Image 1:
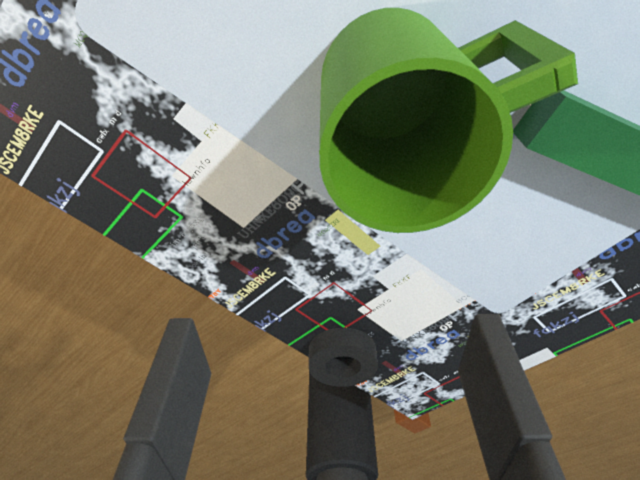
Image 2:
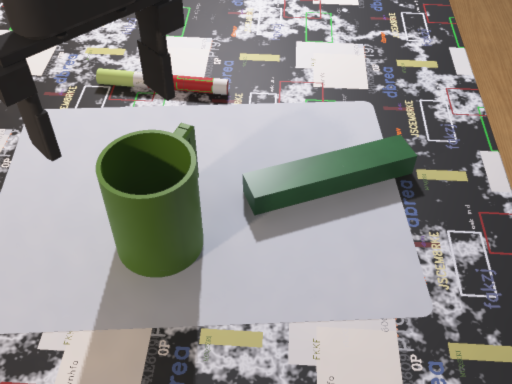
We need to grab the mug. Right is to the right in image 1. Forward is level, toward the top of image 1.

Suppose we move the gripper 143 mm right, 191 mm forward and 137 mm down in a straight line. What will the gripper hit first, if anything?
Nothing
